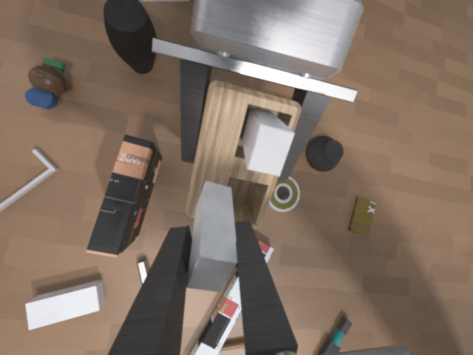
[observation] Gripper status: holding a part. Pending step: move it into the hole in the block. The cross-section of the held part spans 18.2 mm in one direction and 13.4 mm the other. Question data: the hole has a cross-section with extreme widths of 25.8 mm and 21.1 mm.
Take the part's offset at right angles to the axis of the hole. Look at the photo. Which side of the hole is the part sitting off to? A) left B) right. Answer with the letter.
A
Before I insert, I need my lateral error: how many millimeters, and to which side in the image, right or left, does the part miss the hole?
15.7 mm, left
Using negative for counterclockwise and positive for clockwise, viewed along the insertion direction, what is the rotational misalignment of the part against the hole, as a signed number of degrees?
+6°
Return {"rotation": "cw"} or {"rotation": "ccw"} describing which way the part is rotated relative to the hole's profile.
{"rotation": "cw"}
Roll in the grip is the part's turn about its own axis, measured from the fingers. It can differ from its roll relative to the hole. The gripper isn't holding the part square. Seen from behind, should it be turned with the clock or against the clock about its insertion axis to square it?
It should be turned against the clock.
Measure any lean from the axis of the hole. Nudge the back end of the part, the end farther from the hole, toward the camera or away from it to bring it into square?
Toward the camera
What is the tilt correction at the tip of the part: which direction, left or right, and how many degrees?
Right, 3°
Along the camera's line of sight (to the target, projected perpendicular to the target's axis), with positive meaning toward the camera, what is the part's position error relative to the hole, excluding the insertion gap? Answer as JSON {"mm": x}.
{"mm": 3.5}
